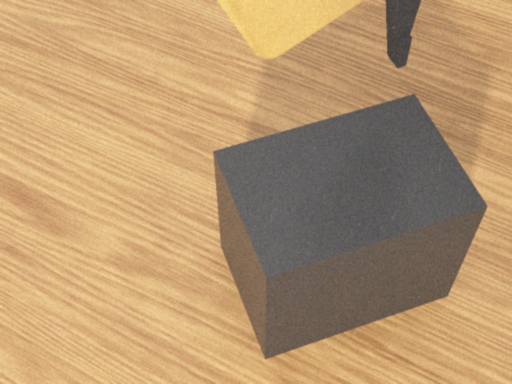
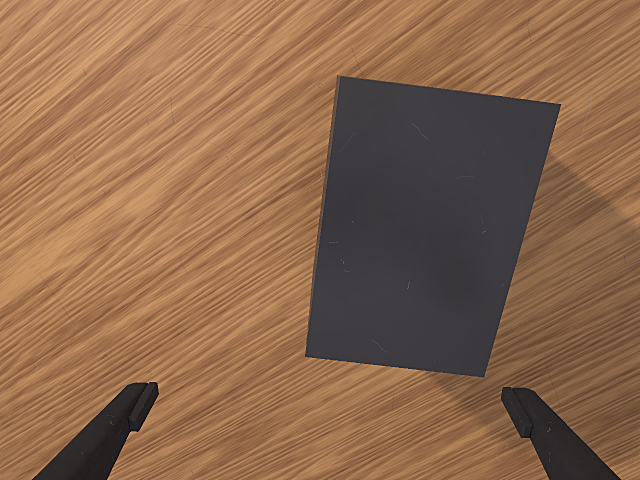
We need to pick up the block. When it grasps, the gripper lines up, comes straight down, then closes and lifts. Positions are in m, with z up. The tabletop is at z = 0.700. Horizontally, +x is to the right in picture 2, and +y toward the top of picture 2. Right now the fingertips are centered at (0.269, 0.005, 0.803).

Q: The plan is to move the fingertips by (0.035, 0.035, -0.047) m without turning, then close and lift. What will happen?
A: It's held firmly, and lifts cleanly.

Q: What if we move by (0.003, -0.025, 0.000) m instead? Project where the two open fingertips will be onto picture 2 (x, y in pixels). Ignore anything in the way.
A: (179, 459) and (501, 464)

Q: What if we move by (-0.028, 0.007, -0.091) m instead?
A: (165, 248) and (372, 249)

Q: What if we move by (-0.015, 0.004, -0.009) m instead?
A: (117, 356) and (442, 360)
